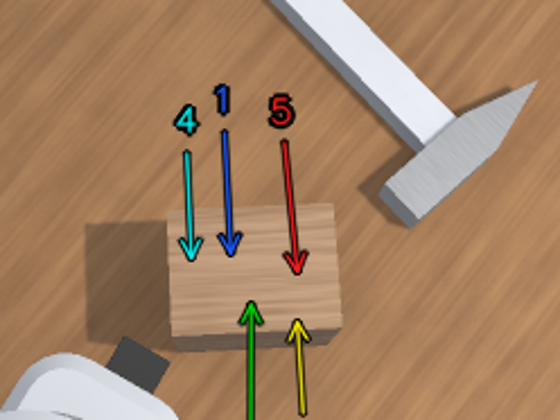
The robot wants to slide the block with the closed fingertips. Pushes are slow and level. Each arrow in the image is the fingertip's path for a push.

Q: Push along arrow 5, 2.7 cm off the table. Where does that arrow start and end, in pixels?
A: From [284, 142] to [297, 271]

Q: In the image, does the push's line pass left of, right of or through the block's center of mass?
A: Right of it

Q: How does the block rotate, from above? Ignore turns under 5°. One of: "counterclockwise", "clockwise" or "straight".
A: clockwise
